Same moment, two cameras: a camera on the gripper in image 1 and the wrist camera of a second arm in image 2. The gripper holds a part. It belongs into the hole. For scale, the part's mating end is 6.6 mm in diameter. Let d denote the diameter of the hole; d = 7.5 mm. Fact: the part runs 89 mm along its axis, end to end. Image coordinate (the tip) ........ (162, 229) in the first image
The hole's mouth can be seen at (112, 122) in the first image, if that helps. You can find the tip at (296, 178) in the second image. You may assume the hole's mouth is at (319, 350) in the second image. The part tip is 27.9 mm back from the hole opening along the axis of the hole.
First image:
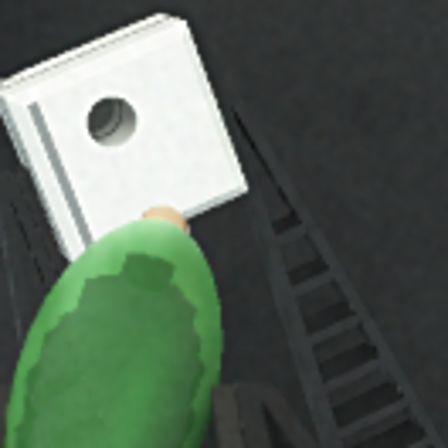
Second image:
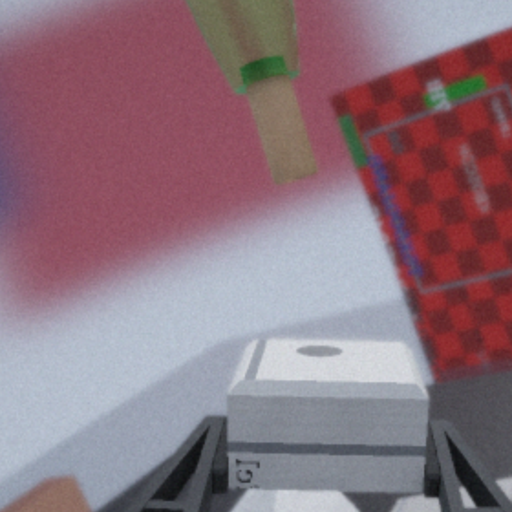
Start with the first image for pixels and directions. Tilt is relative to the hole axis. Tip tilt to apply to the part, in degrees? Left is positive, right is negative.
+19°
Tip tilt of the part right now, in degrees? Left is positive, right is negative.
-19°
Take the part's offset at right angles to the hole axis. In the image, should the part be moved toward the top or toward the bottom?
Top
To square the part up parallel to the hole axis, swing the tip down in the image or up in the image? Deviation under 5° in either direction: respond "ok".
ok
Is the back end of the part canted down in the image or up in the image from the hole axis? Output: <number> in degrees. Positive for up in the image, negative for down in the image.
-1
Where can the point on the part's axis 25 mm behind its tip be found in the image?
(147, 281)
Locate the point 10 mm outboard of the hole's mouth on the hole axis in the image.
(128, 132)
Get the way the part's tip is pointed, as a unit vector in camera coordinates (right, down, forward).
[0.11, -0.29, 0.95]
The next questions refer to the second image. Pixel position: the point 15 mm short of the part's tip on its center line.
(266, 81)
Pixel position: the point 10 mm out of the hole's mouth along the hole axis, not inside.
(320, 289)
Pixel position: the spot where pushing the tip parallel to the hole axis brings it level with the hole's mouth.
(294, 365)
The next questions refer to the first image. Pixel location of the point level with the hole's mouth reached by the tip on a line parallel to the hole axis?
(111, 188)
